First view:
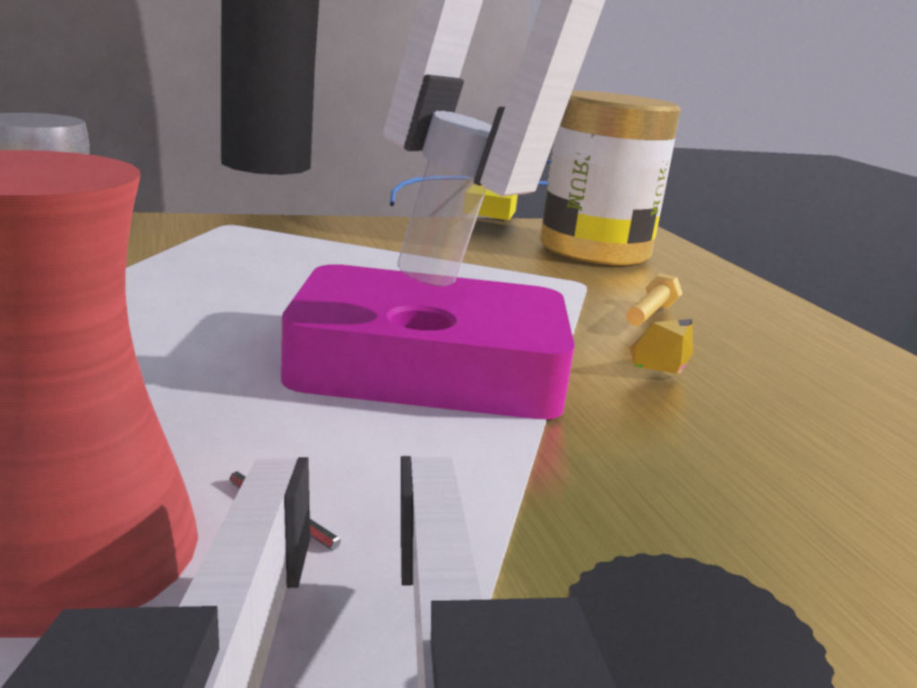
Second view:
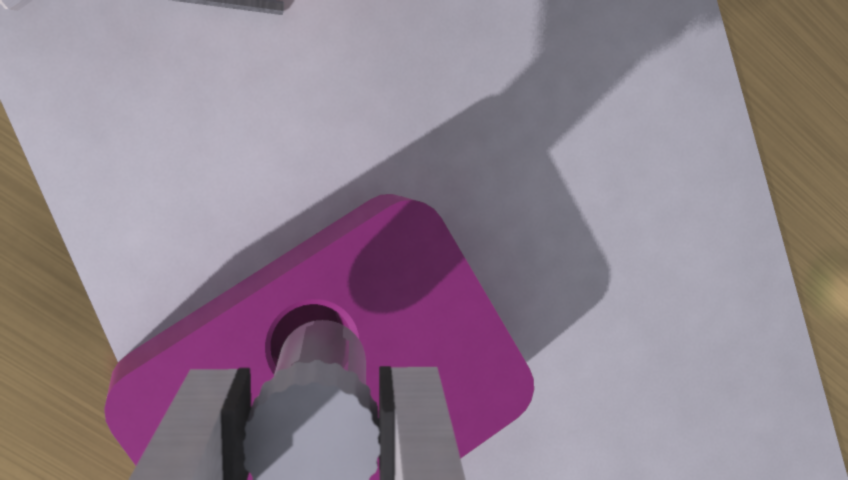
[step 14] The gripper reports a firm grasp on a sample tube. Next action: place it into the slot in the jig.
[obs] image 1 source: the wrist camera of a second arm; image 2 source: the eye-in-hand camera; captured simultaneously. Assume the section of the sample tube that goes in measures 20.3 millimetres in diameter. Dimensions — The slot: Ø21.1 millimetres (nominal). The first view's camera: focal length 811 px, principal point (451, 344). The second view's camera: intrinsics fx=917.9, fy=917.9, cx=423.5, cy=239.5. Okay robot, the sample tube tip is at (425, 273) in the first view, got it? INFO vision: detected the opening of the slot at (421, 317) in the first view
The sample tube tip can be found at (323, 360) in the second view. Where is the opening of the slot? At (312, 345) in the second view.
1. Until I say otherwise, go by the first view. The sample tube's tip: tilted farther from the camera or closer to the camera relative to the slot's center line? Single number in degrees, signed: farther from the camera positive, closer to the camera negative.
3
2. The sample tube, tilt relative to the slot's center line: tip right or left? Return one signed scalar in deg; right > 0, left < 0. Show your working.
Tip at (425, 273)
50 mm back along its center line: (472, 129)
If it were straight, that would be at (439, 120)
The difference has a component of 33.4 px right
At about 3.22 px/mm, that's 33.4 / 3.22 = 10.4 mm
Its rear end leans asin(10.4 / 50) = 12° that way, so its tip points left
Answer: -12
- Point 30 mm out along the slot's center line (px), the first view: (429, 232)
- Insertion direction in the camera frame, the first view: [-0.10, 0.92, 0.38]
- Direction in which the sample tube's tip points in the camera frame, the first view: [-0.30, 0.86, 0.42]
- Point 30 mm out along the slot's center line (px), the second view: (333, 376)
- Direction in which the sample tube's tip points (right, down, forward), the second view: [-0.07, -0.19, 0.98]
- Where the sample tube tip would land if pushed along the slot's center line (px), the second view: (312, 345)
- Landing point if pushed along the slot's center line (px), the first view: (421, 317)
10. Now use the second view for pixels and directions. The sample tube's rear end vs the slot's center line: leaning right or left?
Left
